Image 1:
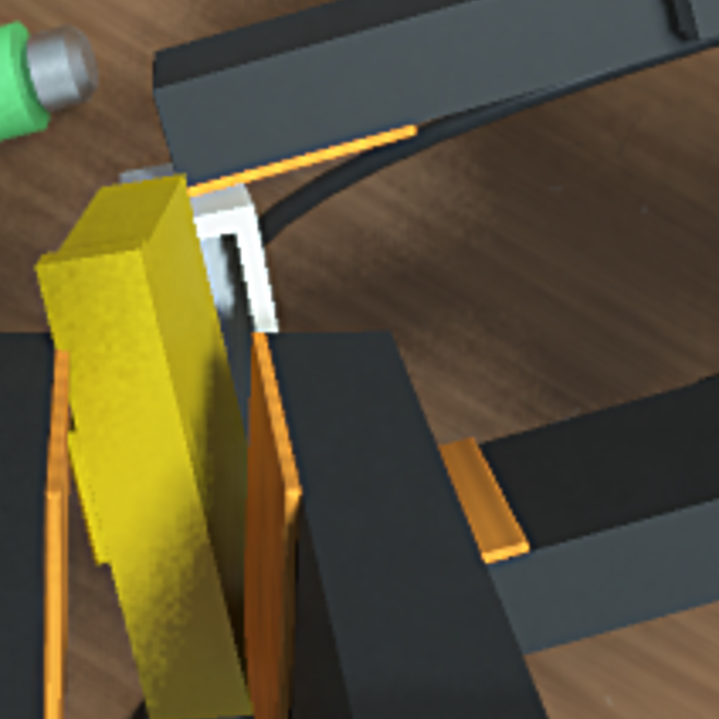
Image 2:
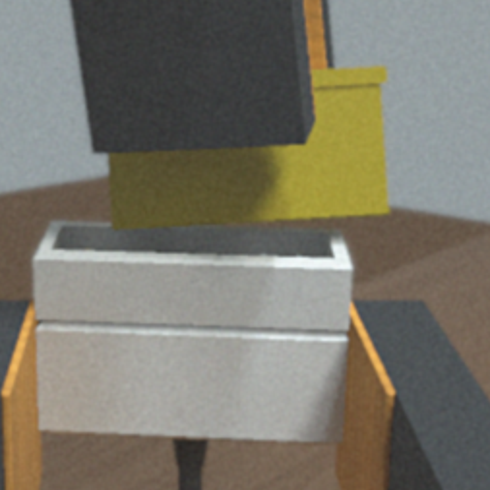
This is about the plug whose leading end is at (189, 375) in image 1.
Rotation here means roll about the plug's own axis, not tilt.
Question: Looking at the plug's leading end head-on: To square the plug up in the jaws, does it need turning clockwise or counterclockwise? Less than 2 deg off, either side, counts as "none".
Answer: Counterclockwise
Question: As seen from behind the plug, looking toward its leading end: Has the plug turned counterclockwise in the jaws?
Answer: Yes
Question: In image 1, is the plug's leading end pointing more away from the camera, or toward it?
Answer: Away
